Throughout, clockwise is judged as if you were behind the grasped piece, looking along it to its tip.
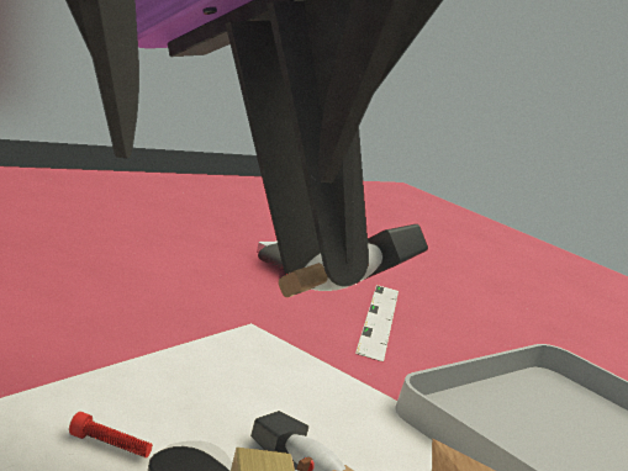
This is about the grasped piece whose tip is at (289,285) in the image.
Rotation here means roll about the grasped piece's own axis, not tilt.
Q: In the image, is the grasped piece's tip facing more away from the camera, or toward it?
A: Toward
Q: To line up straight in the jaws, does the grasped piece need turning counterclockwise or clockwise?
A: Counterclockwise
